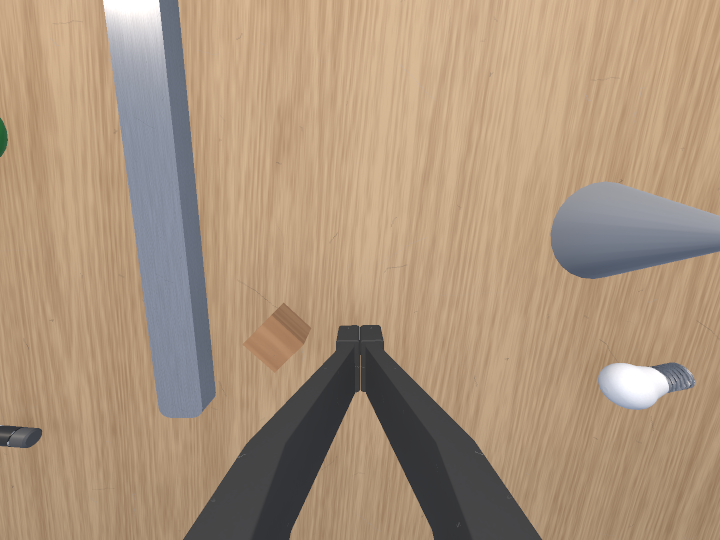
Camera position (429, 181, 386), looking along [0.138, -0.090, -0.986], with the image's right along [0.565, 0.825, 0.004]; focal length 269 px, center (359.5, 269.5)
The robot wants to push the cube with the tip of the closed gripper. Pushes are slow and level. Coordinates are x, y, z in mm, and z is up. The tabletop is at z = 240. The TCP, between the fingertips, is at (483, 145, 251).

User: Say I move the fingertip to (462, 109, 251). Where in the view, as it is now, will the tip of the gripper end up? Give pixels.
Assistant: (283, 353)

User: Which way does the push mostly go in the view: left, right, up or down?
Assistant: left

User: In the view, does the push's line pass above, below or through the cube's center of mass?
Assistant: Below it

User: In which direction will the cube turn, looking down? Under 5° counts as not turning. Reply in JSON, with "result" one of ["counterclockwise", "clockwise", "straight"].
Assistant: {"result": "clockwise"}

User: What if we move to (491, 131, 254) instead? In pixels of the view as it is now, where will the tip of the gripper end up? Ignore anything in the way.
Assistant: (346, 377)
